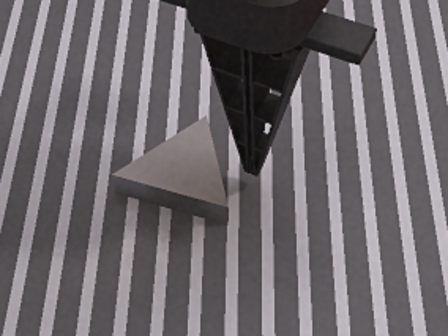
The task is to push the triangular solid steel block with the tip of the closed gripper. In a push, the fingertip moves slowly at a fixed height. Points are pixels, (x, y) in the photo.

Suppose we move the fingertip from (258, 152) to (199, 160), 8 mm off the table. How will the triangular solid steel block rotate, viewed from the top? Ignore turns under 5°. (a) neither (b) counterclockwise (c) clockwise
b

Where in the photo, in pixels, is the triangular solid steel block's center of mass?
(182, 173)
